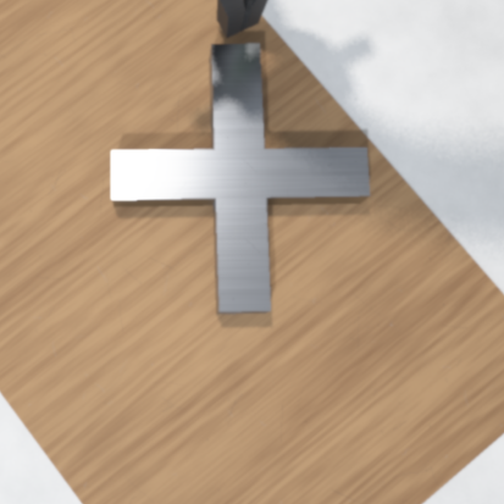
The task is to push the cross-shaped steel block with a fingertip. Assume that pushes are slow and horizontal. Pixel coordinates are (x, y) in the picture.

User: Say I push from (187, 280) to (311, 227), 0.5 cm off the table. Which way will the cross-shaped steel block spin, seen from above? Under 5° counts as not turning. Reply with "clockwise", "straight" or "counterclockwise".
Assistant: counterclockwise
